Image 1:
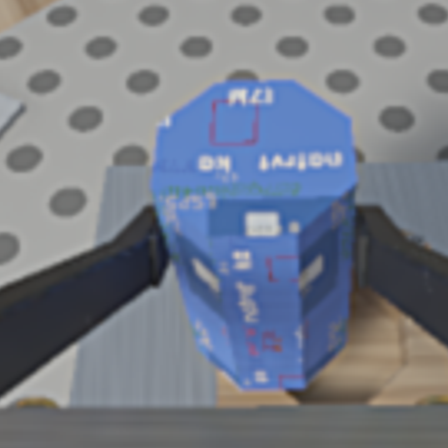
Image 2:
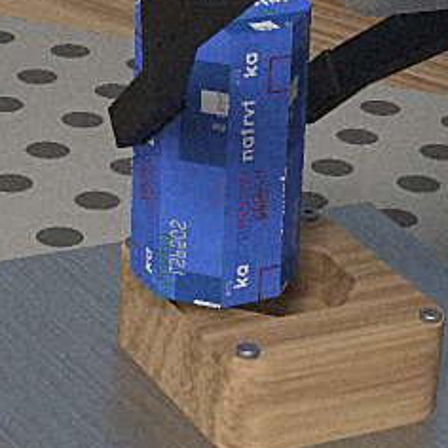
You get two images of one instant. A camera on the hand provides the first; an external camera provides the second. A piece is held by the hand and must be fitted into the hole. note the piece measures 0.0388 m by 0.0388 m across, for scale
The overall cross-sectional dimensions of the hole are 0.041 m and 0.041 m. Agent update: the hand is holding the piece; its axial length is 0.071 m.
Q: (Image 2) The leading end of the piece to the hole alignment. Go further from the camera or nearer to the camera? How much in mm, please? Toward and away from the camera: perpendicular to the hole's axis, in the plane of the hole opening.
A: Further, 7 mm
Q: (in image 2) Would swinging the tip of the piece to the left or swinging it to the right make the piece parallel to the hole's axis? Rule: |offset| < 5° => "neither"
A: neither
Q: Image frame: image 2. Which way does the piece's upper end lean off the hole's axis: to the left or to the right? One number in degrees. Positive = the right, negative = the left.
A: -1
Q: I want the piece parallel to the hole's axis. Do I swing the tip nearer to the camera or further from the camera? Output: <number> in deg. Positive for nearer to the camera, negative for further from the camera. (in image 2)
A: 1
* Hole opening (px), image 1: (330, 329)
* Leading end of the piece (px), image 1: (271, 321)
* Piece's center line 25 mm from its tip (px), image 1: (266, 273)
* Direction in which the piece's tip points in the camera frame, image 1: [0.05, 0.58, 0.82]
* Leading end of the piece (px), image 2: (214, 268)
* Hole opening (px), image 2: (270, 275)
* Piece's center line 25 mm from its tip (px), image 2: (217, 177)
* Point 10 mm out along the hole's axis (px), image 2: (273, 239)
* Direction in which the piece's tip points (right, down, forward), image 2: [-0.06, 0.93, 0.37]
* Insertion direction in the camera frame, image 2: [-0.08, 0.93, 0.35]
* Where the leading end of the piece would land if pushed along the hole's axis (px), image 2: (213, 283)
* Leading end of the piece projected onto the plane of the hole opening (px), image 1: (272, 328)
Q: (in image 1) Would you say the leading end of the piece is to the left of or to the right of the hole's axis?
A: Left
